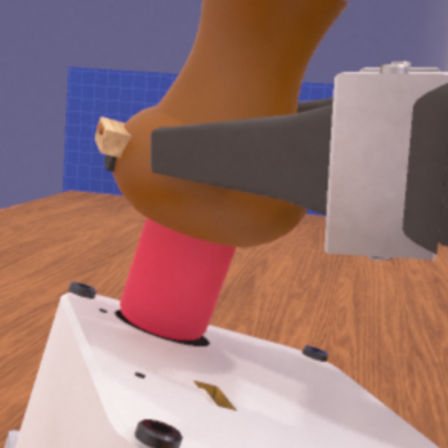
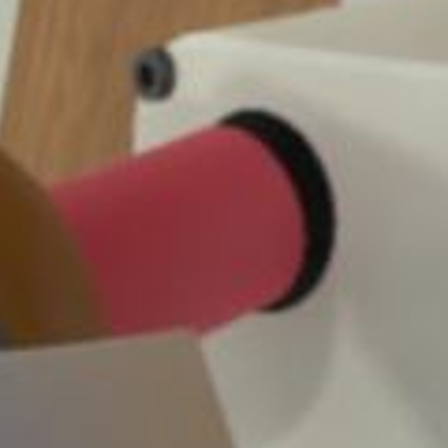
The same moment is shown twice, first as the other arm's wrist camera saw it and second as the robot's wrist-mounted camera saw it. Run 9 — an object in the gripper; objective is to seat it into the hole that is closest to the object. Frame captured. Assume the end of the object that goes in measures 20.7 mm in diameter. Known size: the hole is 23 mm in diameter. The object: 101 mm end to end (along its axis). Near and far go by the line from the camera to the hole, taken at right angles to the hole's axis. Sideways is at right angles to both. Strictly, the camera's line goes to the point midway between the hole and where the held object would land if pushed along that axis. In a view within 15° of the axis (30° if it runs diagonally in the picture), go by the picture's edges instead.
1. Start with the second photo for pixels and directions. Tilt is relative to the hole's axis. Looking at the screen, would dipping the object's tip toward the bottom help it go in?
Yes
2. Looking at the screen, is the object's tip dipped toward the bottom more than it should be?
No
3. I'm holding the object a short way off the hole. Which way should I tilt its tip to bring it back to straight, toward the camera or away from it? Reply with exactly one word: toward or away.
away
